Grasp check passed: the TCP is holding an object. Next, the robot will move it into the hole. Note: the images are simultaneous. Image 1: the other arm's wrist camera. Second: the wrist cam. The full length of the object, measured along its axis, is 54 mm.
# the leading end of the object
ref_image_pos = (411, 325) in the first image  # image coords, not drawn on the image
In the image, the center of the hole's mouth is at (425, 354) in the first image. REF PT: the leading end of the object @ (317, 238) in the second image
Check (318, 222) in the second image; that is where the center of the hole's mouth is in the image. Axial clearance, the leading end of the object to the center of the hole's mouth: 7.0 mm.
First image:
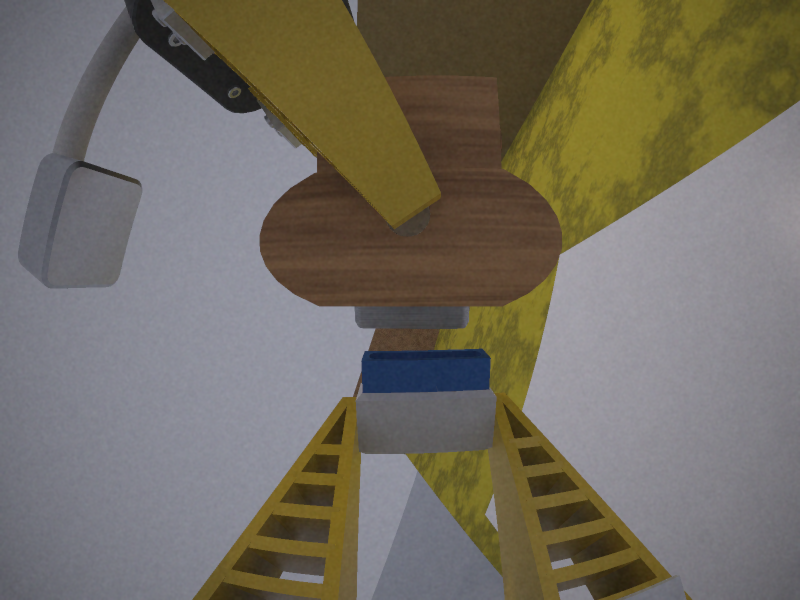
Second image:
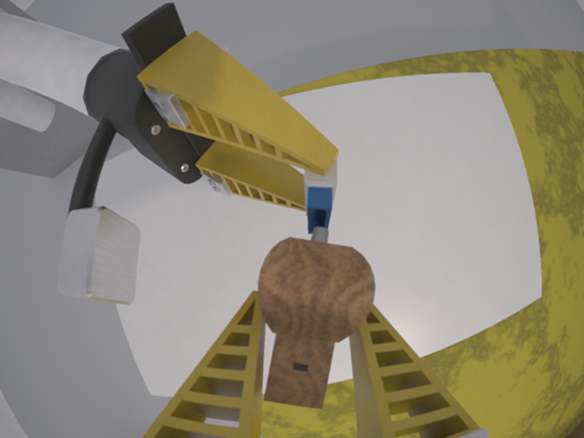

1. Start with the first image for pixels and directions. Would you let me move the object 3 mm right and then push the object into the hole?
No. Swing the object's tail end 5.4° to the far side, pivoting on its tip. Turn it 4.4° counterclockwise, as seen from its tail end. Then make that move, and slide it straight in.

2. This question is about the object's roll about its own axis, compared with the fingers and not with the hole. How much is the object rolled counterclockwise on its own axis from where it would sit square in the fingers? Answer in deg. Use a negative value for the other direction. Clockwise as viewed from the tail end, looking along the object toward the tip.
0.0

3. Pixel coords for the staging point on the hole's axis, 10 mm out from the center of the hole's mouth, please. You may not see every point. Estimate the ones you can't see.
(425, 312)

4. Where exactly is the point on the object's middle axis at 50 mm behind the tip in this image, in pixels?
(408, 105)

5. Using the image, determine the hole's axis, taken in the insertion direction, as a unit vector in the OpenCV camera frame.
[0.01, 0.99, 0.12]

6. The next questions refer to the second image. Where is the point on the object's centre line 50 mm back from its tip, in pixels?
(294, 377)

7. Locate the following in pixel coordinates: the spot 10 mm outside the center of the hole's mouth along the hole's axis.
(317, 248)

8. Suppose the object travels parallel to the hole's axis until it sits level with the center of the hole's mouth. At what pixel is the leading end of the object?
(318, 219)

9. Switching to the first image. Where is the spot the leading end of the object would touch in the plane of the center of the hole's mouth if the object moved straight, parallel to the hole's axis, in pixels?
(412, 355)
